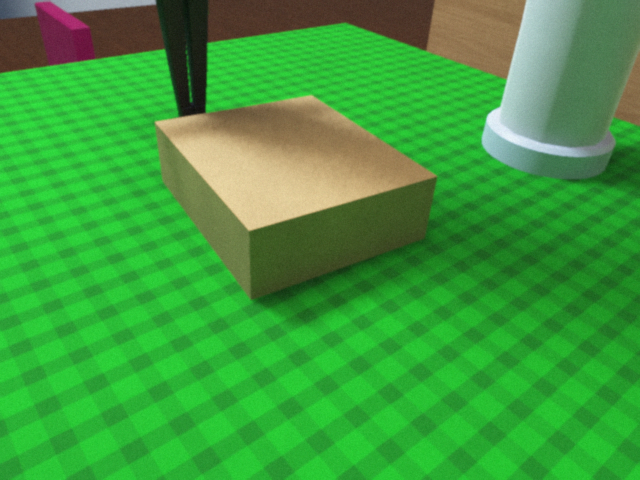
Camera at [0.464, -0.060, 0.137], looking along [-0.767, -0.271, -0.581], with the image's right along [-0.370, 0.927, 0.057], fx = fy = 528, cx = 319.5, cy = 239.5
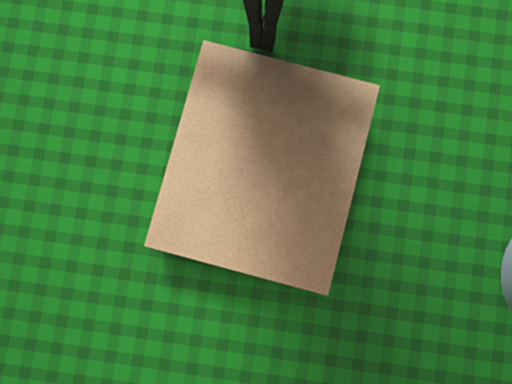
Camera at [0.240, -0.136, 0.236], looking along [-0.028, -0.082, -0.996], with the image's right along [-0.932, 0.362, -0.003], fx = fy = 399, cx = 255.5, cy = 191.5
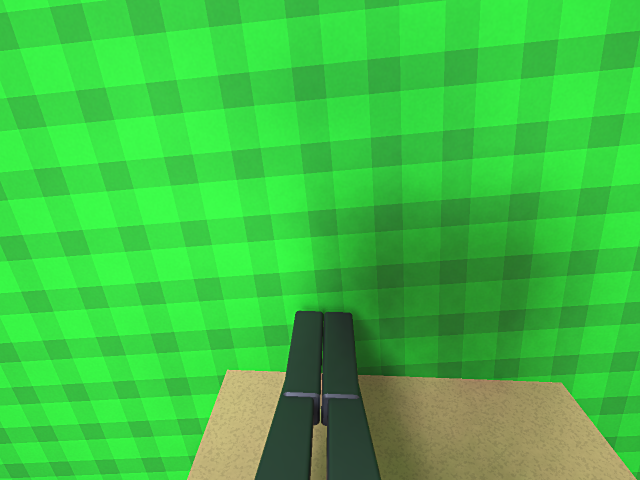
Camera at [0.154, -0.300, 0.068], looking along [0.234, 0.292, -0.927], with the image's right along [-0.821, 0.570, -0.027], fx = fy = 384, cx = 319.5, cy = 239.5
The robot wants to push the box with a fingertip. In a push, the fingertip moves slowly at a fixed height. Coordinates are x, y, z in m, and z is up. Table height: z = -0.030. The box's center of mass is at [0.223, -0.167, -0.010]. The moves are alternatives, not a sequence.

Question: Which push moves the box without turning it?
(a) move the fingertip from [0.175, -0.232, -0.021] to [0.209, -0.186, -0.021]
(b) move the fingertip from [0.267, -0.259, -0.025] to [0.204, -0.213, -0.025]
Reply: (a)

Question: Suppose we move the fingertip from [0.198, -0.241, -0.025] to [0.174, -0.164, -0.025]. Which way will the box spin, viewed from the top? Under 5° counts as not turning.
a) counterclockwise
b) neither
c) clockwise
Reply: c

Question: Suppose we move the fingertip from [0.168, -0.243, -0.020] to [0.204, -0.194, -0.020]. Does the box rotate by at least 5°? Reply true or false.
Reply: false

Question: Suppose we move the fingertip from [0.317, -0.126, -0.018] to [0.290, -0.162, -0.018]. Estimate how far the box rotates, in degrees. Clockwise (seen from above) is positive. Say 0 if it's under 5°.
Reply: 9

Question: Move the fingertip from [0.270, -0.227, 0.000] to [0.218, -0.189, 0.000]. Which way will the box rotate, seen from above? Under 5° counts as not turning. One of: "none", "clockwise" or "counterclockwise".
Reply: clockwise

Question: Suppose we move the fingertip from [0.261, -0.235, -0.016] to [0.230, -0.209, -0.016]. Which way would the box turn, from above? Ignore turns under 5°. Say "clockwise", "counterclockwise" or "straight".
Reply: clockwise
